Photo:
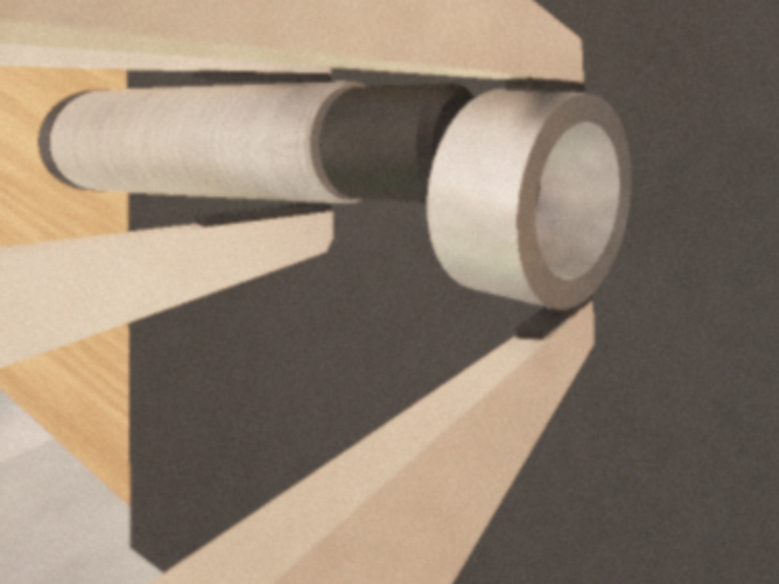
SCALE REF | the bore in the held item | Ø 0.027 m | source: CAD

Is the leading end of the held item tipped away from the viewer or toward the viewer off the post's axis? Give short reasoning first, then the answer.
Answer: Leading end at (499, 187)
10 mm back along its center line: (543, 194)
If it were straight, that would be at (547, 189)
The difference has a component of 3.1 px toward the viewer
At about 2.59 px/mm, that's 3.1 / 2.59 = 1.2 mm
Its tail end leans asin(1.2 / 10) = 7° that way, so its leading end points away from the viewer
Answer: away
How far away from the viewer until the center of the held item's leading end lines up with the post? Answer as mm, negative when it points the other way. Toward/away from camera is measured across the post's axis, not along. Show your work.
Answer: Leading end at (499, 187), post at (463, 143)
Gap along the axis ≈ 7.5 mm
Pushed straight on, it lands at (464, 186)
Its miss has a component of 3.3 px away from the viewer
Scale that way ≈ 3.04 px/mm
Offset = 3.3 / 3.04 = 1.1 mm
Answer: -1.1
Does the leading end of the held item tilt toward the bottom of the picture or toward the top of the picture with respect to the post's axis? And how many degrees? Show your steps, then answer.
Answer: Leading end at (499, 187)
10 mm back along its center line: (543, 194)
If it were straight, that would be at (547, 189)
The difference has a component of 4.6 px toward the bottom of the picture
At about 5.61 px/mm, that's 4.6 / 5.61 = 0.8 mm
Its tail end leans asin(0.8 / 10) = 5° that way, so its leading end points toward the top of the picture
Answer: 5 deg up
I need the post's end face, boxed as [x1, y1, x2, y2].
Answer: [432, 94, 490, 193]
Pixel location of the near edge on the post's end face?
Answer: (432, 141)
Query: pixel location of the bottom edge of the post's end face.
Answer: (461, 193)
